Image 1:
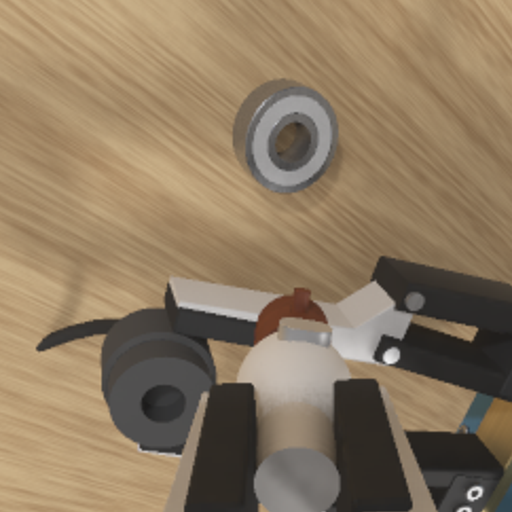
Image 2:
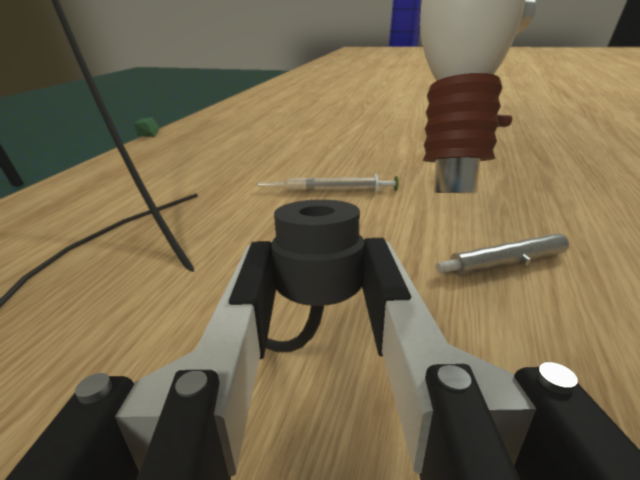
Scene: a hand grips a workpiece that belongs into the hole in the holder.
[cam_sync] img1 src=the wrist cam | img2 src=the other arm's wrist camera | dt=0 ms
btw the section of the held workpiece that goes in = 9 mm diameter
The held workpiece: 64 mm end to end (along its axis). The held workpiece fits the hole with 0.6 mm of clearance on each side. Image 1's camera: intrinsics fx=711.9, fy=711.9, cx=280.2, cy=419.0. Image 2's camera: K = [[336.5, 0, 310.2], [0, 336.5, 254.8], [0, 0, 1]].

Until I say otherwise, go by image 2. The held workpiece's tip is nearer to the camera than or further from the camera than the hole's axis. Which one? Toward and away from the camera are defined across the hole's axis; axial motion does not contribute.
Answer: nearer
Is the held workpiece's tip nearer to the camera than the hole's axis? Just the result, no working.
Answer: yes
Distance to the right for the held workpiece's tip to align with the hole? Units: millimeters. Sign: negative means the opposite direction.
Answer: -33.6
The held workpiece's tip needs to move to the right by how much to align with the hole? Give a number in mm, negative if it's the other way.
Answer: -33.6
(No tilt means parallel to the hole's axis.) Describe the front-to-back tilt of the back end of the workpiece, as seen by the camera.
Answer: Leaning away from the camera
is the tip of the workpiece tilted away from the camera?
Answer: no
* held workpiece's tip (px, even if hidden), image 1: (291, 318)
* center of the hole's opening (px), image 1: (163, 404)
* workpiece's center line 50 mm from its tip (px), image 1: (295, 432)
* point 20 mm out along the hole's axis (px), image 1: (171, 455)
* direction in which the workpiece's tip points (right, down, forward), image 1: [0.00, -0.46, 0.89]
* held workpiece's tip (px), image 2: (454, 193)
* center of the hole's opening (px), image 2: (316, 210)
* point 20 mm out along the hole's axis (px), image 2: (314, 136)
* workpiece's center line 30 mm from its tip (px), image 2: (467, 44)
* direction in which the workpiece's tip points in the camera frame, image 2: [-0.01, 0.98, 0.18]
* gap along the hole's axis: 8.7 mm
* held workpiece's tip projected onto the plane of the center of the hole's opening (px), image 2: (449, 230)
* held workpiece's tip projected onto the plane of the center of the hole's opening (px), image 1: (282, 300)
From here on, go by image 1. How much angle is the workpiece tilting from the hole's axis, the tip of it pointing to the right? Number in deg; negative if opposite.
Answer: 11
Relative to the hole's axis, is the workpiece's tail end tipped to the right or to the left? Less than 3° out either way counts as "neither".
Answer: left
